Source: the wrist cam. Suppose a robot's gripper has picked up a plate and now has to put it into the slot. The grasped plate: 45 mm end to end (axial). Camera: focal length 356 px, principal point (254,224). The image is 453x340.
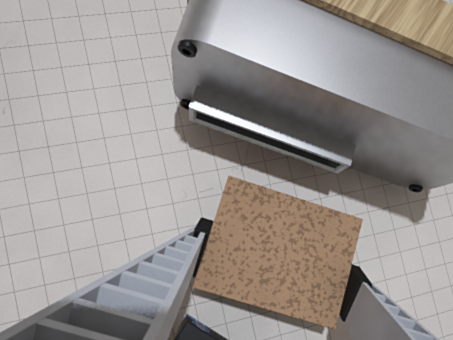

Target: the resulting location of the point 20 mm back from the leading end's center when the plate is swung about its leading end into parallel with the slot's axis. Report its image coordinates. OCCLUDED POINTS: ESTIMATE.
(281,246)

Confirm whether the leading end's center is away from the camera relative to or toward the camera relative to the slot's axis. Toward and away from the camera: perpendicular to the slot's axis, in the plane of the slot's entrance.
Away

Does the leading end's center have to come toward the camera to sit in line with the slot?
Yes

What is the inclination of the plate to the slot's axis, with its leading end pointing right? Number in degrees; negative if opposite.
0

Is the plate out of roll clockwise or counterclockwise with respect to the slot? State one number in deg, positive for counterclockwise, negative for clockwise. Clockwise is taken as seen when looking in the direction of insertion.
3

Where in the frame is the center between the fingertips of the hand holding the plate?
(275,261)

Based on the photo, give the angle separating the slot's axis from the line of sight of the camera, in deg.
68°

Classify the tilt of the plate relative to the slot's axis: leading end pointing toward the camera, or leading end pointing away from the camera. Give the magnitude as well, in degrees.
0°

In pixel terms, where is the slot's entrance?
(269,142)

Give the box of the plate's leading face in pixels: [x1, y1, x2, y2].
[227, 175, 363, 221]

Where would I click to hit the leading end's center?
(295,198)

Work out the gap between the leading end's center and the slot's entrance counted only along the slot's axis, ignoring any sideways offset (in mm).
15 mm

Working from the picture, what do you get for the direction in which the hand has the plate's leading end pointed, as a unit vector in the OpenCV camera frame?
[0.28, -0.95, 0.15]

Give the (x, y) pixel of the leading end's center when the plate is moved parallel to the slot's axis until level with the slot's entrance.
(304,164)
